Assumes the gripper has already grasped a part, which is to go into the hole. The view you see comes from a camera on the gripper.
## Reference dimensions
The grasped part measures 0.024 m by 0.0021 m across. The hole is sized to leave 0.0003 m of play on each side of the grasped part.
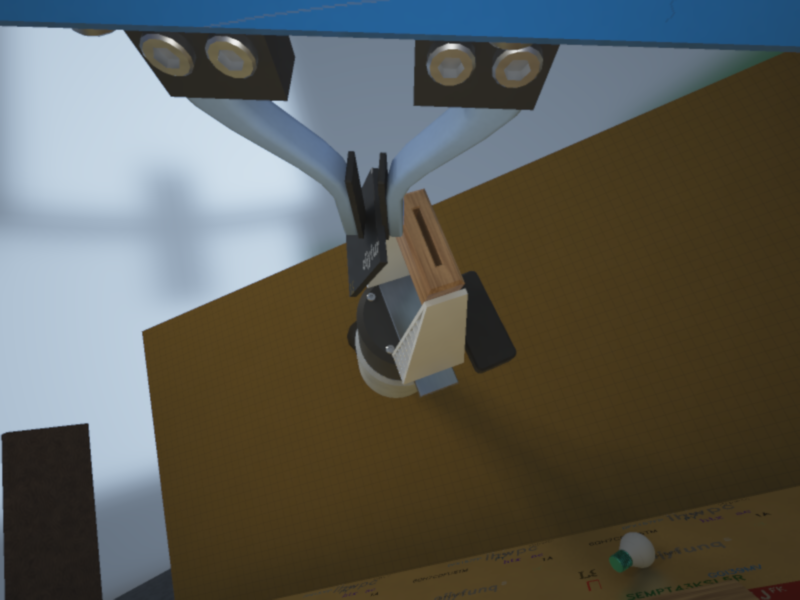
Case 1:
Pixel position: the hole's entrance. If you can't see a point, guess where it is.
[427, 236]

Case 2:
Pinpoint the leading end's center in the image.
[350, 259]

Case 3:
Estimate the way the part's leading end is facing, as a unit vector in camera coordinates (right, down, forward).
[-0.33, 0.24, 0.91]

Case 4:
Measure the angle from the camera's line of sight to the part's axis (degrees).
23 deg

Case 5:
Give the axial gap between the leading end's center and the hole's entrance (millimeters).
20.3 mm

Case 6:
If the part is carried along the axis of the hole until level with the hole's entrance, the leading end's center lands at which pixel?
[352, 281]

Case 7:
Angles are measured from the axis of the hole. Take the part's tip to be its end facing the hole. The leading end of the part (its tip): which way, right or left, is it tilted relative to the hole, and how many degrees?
Left, 14°

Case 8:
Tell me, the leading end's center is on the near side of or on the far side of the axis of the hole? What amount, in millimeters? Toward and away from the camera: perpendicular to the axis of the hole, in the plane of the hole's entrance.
Near side, 22.9 mm

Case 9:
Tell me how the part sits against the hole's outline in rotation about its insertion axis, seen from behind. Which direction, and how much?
Clockwise, 14 degrees

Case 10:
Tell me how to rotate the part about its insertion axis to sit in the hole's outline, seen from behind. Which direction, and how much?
Counterclockwise, 14 degrees

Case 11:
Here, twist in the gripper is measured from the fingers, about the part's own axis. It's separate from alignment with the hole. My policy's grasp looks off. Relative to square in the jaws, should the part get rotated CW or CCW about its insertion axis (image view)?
CW

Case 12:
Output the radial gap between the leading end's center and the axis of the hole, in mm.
33.4 mm
